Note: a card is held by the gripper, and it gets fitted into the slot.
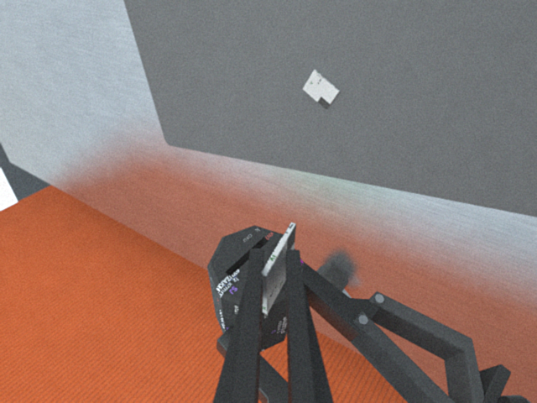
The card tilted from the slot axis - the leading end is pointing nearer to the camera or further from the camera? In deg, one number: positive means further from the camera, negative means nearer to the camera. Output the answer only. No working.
0
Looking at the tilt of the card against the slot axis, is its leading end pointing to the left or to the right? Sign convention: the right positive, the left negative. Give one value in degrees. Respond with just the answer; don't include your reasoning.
3
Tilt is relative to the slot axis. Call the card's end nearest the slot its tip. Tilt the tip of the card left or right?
Left
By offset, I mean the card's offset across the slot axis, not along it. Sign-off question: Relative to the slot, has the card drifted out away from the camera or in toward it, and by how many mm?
In toward the camera, 16.7 mm
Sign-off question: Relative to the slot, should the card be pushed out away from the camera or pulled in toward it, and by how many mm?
Out away from the camera, 16.7 mm
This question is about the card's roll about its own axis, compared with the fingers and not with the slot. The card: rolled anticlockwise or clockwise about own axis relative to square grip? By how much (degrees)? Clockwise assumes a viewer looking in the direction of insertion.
Clockwise, 26°
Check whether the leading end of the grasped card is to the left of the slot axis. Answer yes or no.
No
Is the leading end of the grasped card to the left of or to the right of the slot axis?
Right
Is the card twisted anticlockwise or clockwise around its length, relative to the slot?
Anticlockwise
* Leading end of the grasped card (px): (278, 288)
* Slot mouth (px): (247, 256)
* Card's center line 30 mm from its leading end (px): (279, 250)
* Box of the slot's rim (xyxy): [224, 236, 268, 276]
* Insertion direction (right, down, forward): [-0.04, 0.63, 0.78]
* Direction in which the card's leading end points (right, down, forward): [0.01, 0.63, 0.78]
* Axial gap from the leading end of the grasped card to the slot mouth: 2.9 mm
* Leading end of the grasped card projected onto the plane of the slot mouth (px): (277, 291)
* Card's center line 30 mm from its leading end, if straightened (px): (282, 251)
